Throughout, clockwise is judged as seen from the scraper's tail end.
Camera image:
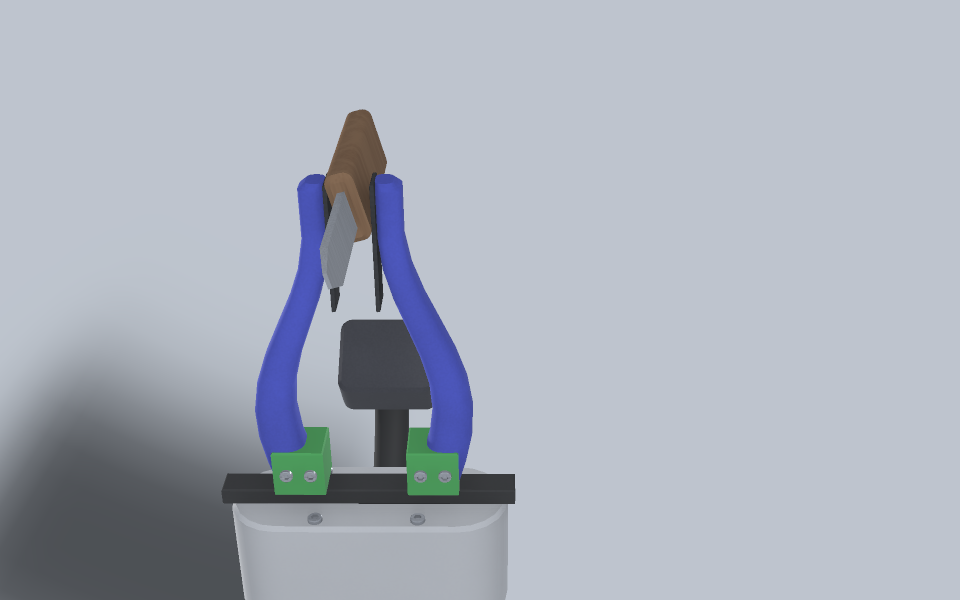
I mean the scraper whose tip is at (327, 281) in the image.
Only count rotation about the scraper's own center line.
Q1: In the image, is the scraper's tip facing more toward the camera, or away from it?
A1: Toward

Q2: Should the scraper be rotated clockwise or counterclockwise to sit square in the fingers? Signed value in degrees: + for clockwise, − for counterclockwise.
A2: -15.4

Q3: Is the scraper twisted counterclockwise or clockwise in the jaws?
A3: Clockwise
